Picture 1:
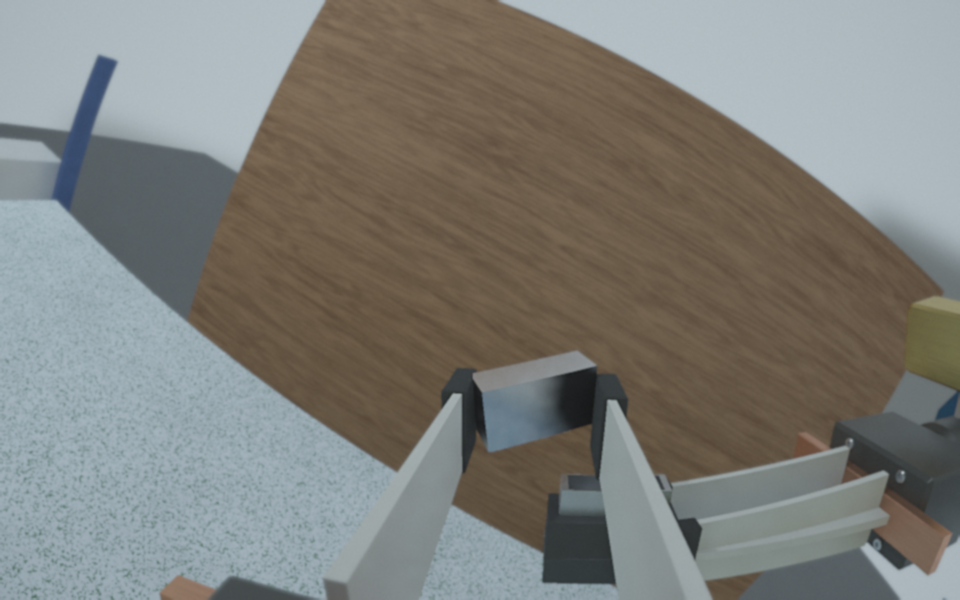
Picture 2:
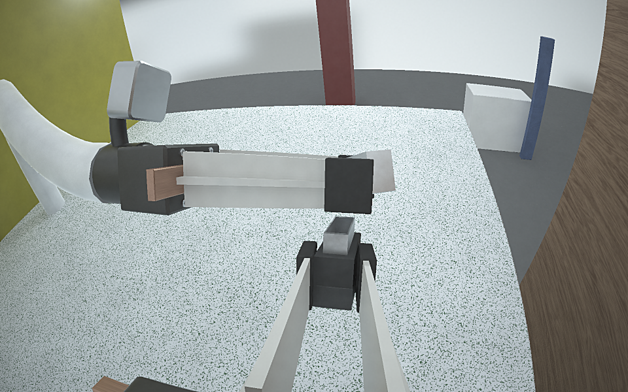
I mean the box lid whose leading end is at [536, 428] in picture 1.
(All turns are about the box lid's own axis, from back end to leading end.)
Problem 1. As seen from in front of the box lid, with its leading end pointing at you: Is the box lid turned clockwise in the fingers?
yes

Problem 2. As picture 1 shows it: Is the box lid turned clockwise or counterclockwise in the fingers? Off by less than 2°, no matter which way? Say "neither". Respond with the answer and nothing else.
counterclockwise

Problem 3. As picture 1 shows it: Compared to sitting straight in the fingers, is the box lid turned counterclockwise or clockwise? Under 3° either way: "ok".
counterclockwise

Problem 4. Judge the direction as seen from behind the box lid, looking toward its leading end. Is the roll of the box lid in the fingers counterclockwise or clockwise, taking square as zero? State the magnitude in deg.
counterclockwise, 23.7°
